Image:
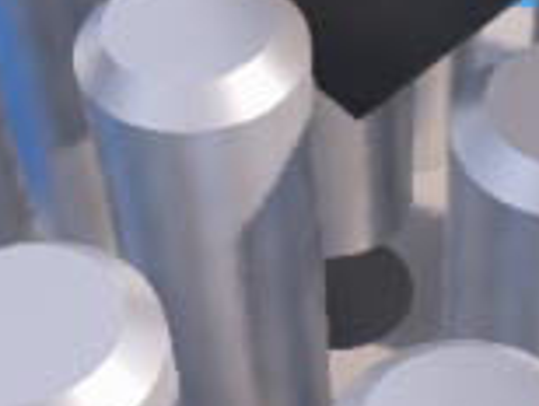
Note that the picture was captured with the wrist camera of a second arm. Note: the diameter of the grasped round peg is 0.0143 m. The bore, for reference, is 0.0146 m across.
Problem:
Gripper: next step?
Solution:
It's lined up and straight, so guide it straight in.
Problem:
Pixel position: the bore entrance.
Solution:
[337, 290]
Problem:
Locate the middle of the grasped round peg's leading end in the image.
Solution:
[333, 209]
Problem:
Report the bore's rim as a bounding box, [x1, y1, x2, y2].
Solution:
[262, 233, 412, 350]
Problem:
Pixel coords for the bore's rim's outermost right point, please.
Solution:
[413, 286]
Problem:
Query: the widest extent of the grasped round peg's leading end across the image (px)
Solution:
116 px
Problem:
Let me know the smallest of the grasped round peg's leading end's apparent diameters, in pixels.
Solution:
86 px
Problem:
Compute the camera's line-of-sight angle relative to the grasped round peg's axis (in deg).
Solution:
42 degrees
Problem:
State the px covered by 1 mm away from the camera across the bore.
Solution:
8.0
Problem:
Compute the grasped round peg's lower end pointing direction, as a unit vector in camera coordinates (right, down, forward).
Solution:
[0.02, 0.55, 0.84]
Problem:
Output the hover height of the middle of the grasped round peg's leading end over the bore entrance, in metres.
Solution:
0.0114 m
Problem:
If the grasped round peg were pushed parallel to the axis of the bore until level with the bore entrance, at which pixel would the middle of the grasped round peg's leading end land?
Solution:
[337, 290]
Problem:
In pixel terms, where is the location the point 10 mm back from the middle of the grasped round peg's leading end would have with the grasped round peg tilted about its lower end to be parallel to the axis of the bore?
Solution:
[329, 129]
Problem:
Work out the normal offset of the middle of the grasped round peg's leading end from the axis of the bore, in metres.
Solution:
0.0001 m
